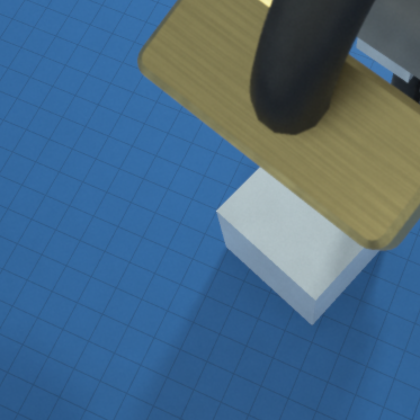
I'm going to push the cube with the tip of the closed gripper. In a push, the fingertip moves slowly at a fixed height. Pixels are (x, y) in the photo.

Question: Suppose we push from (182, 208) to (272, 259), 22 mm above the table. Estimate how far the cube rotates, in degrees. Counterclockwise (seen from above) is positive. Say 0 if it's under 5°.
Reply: 32
